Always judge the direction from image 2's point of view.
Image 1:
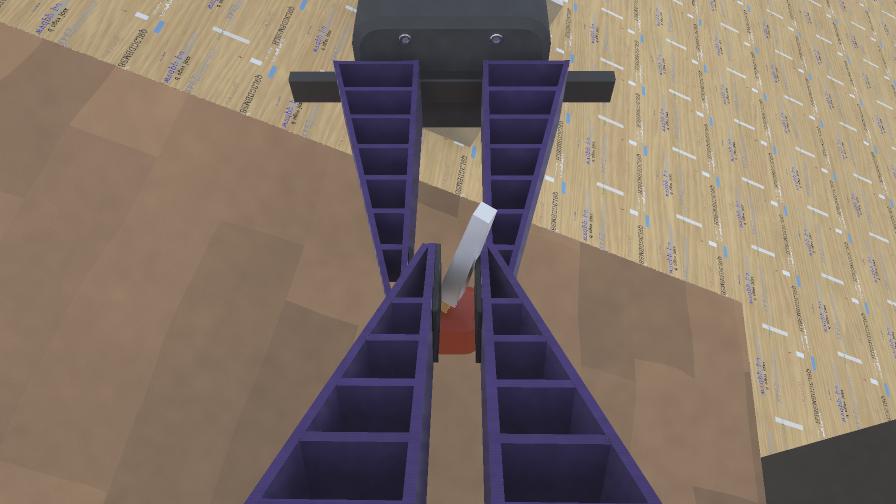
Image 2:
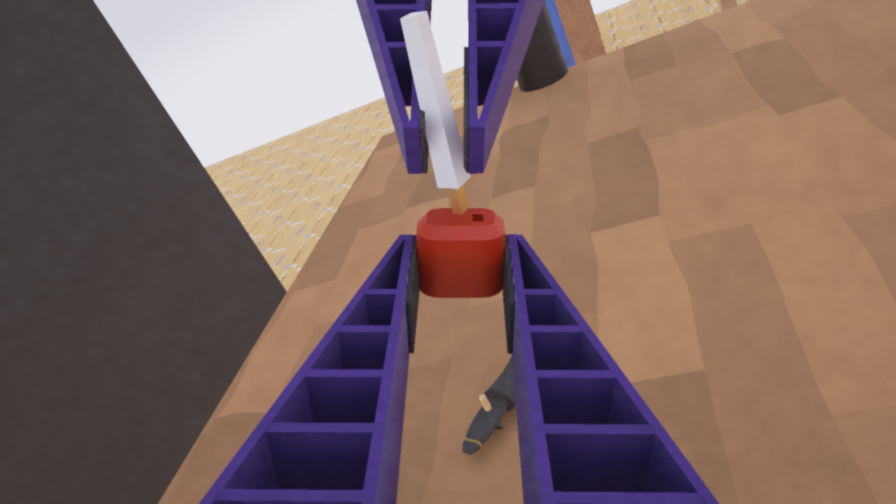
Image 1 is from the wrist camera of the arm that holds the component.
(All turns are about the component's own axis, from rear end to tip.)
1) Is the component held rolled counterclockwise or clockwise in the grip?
clockwise
